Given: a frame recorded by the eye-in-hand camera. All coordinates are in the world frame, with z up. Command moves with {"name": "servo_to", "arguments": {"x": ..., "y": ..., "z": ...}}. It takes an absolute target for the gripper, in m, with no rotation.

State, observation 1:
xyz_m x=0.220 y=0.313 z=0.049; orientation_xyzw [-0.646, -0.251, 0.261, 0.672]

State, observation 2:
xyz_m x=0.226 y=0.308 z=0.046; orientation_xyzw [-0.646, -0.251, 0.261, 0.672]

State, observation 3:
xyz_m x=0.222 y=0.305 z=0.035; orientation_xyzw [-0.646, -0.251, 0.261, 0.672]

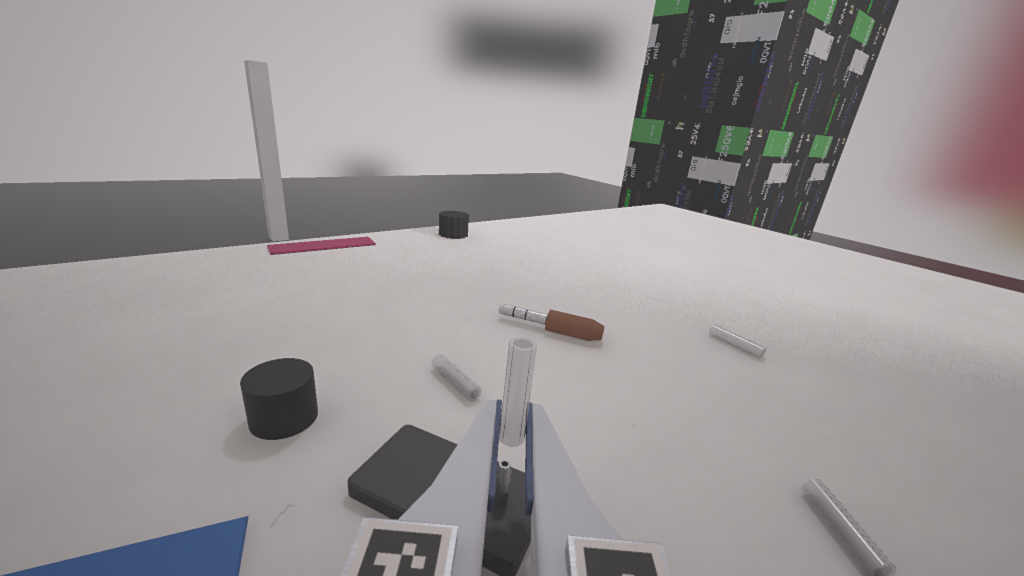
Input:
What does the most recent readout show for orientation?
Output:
[-0.646, -0.251, 0.261, 0.672]
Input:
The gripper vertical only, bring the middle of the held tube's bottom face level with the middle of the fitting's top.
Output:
{"name": "servo_to", "arguments": {"x": 0.222, "y": 0.305, "z": 0.024}}
